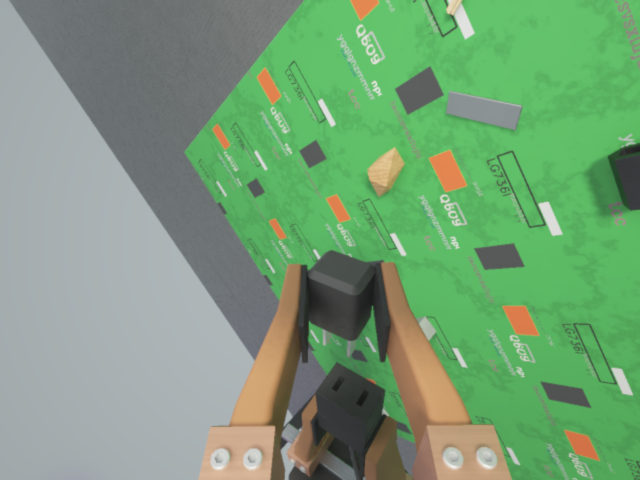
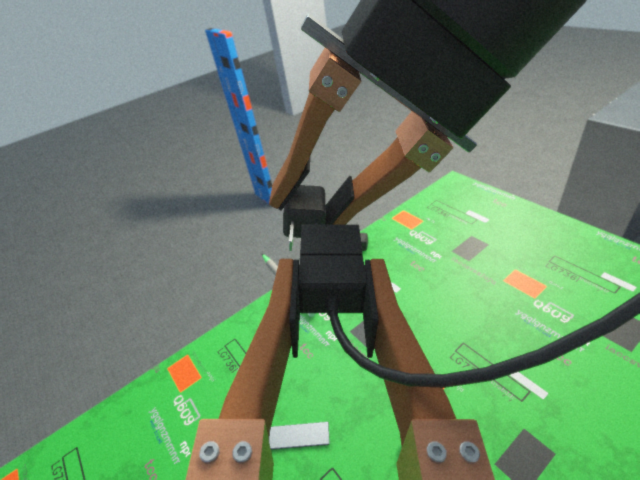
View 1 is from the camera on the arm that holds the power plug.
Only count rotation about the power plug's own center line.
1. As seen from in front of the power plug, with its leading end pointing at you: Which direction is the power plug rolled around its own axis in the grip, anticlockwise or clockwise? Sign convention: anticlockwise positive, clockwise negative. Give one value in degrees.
29.9
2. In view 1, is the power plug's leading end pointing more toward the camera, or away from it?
away
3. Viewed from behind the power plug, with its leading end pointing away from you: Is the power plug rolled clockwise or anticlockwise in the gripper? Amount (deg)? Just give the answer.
clockwise, 29.9°
